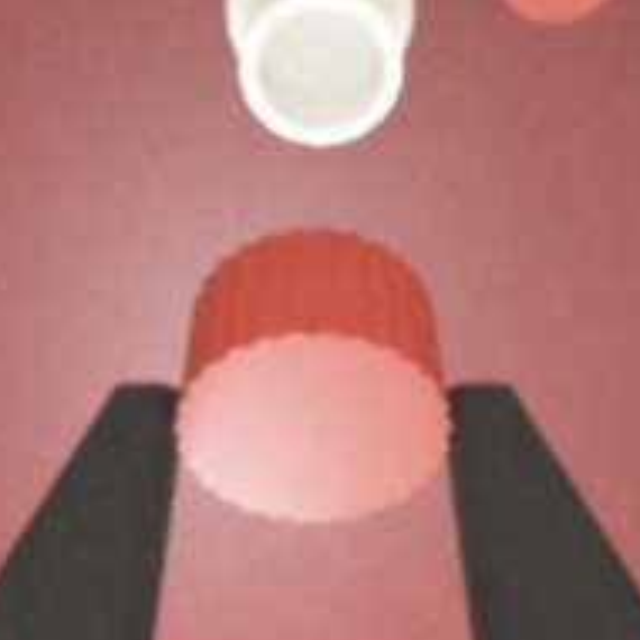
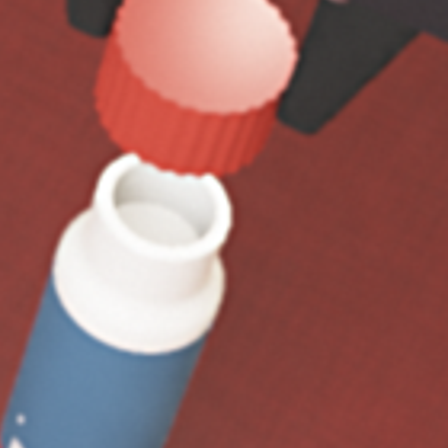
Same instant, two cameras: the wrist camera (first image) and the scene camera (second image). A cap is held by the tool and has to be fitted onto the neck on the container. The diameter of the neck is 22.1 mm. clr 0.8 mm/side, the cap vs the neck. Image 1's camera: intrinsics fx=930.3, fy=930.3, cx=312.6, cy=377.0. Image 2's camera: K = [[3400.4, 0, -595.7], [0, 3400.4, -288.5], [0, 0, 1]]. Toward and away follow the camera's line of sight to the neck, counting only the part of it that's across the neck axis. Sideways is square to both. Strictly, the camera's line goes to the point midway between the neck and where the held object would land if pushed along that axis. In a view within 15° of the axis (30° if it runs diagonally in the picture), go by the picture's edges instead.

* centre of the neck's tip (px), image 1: (320, 71)
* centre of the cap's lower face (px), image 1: (313, 328)
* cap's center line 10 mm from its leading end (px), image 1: (313, 389)
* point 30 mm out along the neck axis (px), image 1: (322, 190)
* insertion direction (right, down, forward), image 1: [0.00, -0.69, 0.73]
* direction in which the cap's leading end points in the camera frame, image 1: [0.00, -0.69, 0.73]
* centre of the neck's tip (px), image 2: (164, 204)
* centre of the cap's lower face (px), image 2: (182, 106)
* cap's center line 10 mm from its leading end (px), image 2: (195, 68)
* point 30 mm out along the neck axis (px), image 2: (202, 97)
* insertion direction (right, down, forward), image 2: [-0.04, 0.68, 0.73]
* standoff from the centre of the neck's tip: 40.2 mm
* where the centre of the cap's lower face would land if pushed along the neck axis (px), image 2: (131, 251)
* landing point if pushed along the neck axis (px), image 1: (313, 149)
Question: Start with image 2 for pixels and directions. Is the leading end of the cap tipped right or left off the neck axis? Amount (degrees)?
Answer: 0°
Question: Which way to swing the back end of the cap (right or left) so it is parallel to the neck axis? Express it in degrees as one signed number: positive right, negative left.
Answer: 0
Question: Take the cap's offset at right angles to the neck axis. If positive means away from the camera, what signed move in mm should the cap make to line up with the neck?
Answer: +11.7 mm
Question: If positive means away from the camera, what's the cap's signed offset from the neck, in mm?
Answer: -11.7 mm
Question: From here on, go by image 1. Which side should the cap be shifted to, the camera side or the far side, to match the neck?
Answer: The camera side, 11.9 mm.
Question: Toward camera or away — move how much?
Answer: 11.9 mm toward the camera.
